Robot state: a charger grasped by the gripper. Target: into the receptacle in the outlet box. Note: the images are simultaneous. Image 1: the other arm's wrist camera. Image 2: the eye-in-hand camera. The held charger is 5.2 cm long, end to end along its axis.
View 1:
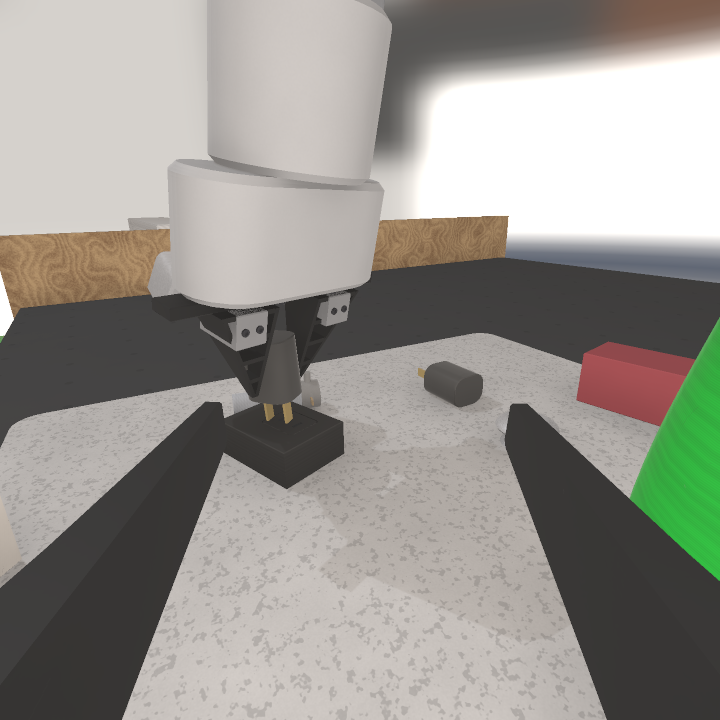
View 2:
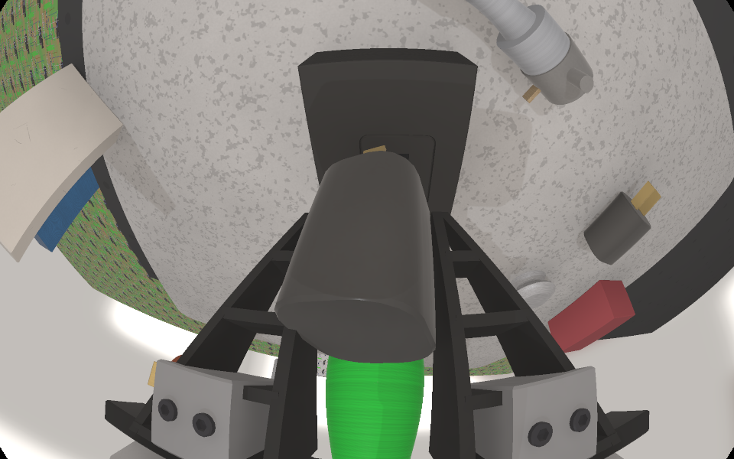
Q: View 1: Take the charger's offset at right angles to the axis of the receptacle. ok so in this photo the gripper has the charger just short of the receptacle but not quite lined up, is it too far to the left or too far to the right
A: too far to the left
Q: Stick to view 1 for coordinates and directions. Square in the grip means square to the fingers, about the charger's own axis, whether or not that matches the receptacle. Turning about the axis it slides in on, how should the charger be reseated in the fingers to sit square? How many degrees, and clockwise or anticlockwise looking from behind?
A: 18 degrees clockwise
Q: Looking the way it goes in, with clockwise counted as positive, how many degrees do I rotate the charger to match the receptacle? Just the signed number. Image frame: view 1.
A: +19
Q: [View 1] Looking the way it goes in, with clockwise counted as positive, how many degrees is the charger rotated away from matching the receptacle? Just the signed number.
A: -19
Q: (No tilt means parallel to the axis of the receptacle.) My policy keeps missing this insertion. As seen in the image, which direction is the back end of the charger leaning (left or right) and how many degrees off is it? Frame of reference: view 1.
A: Left, 4 degrees
